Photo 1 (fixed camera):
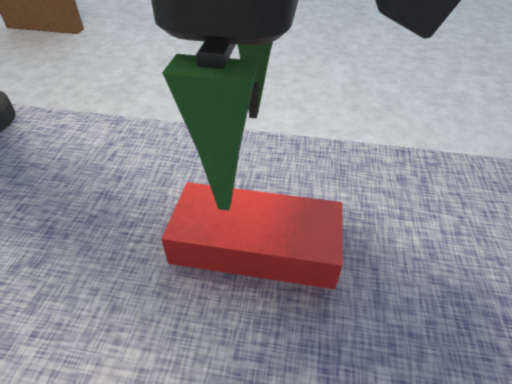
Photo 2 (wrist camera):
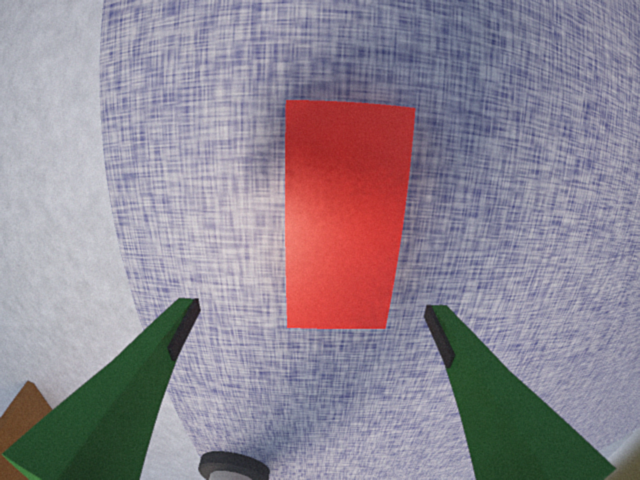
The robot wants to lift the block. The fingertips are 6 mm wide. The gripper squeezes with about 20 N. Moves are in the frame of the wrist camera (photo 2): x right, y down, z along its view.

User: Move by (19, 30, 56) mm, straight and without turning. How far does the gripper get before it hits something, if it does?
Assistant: All the way

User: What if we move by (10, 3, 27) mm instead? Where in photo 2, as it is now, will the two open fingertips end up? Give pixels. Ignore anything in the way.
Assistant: (241, 299) and (425, 302)

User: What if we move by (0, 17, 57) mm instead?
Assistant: (238, 313) and (391, 317)
